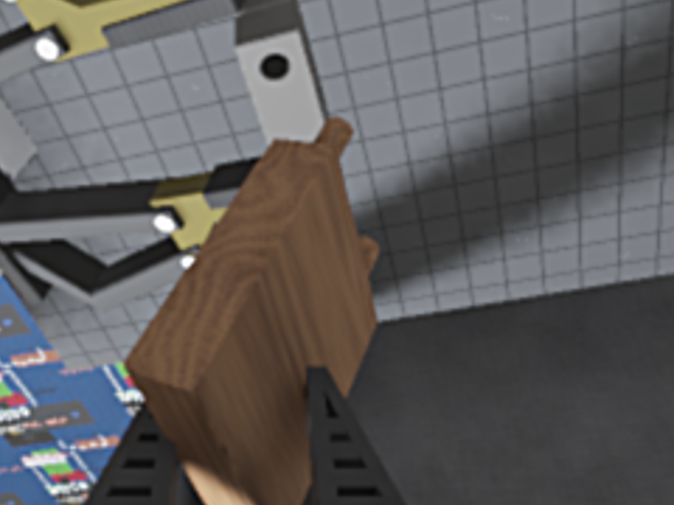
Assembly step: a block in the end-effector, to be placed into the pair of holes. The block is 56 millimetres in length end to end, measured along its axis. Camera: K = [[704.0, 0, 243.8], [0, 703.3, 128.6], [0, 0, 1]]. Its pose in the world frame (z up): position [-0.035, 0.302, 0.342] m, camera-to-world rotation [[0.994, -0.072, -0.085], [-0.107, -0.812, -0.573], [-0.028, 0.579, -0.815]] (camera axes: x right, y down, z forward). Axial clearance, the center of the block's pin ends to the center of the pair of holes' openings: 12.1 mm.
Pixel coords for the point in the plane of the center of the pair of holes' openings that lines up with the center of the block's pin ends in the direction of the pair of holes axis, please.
(346, 149)
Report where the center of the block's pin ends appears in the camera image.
(354, 189)
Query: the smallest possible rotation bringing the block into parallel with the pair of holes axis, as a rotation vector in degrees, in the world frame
[-6, 28, 0]
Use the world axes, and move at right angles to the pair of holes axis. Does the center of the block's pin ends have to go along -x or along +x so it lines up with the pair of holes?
-x
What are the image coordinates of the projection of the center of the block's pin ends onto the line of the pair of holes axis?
(299, 168)
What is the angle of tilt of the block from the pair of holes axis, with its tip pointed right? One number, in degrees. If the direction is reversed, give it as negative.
+28
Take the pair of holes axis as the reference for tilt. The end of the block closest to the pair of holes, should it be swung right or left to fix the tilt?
It should be swung left.
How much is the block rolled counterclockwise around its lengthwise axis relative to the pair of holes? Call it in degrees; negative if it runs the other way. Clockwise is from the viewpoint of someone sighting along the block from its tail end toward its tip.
-2
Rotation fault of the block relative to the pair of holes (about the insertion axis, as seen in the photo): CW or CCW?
CW
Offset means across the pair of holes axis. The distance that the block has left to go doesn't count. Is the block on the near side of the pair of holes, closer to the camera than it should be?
No
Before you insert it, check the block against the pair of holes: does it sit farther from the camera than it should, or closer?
Farther
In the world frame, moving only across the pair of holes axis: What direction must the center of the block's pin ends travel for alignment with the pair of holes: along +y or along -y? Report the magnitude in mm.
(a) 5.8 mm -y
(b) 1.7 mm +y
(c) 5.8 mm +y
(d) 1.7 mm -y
c
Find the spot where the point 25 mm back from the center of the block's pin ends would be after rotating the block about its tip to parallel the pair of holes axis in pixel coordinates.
(375, 292)
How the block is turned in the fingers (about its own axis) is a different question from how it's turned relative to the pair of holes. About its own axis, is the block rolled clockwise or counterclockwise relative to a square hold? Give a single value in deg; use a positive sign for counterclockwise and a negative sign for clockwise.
+17
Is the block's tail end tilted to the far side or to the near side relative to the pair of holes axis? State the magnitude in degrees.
far side, 4°
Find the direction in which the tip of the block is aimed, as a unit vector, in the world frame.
[0.44, 0.09, -0.89]
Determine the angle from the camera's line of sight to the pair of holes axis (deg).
35°
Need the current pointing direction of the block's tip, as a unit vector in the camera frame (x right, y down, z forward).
[0.45, -0.62, 0.64]
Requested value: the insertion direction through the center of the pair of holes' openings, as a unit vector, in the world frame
[-0.03, -0.01, -1.00]
